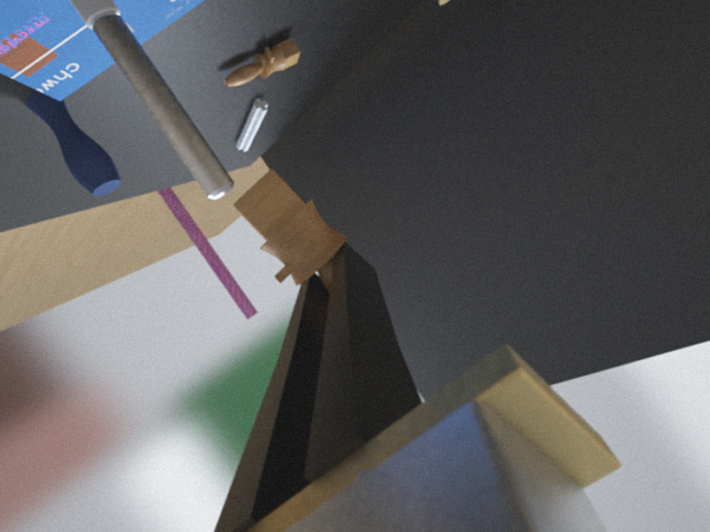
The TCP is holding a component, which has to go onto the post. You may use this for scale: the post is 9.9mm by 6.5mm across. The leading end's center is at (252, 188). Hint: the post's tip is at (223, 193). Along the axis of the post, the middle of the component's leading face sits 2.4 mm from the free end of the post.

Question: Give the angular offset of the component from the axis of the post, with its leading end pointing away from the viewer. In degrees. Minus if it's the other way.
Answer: -7
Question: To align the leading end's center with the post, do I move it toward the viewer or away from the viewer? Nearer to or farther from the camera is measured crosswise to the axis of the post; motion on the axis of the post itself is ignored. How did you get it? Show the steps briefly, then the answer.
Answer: Leading end at (252, 188), post at (223, 193)
Gap along the axis ≈ 2.4 mm
Pushed straight on, it lands at (248, 182)
Its miss has a component of 4.5 px away from the viewer
Scale that way ≈ 0.65 px/mm
Offset = 4.5 / 0.65 = 6.9 mm
Answer: Toward
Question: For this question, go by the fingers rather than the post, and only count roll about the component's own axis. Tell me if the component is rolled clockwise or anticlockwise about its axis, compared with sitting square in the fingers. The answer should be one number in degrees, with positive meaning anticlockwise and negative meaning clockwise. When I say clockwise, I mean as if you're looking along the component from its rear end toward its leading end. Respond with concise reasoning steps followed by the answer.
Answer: Across its leading end, its midline runs from (232, 206) to (270, 171)
Square in the fingers, that would run from (234, 205) to (269, 171)
So it's rolled about 24° clockwise
Answer: -24
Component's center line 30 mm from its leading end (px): (311, 250)
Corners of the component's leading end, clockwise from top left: (232, 204), (272, 167), (269, 174), (233, 207)
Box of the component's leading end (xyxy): [232, 167, 272, 207]
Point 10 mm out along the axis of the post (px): (241, 218)
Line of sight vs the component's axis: 86 deg
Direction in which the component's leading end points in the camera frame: [-0.67, -0.71, -0.21]
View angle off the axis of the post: 78 deg
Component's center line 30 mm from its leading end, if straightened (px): (300, 260)
